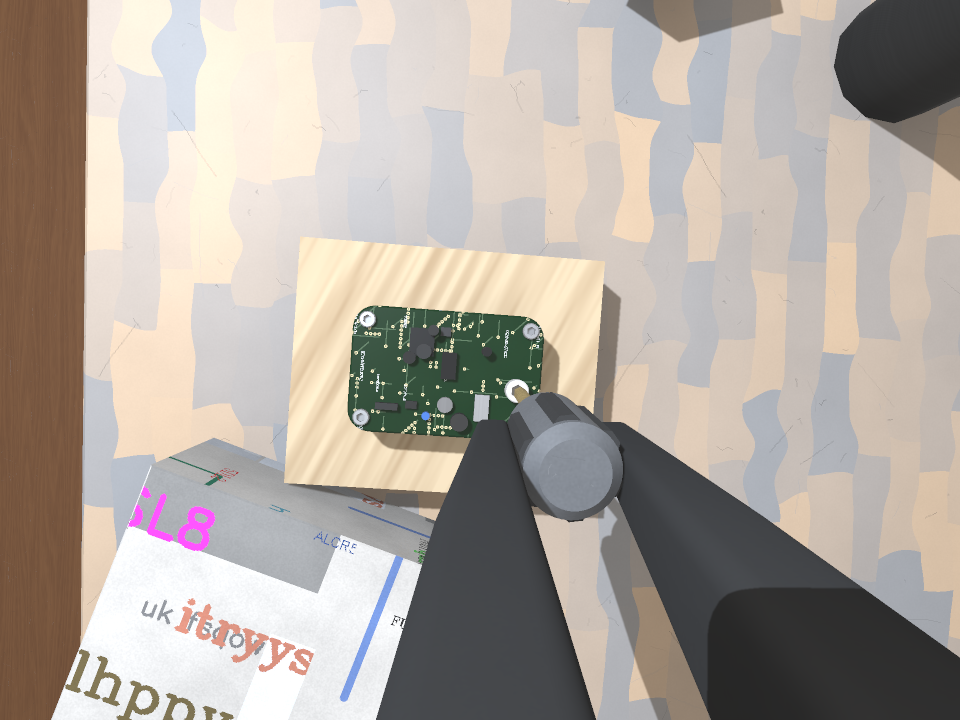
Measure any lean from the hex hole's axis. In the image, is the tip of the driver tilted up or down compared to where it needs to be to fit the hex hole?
up
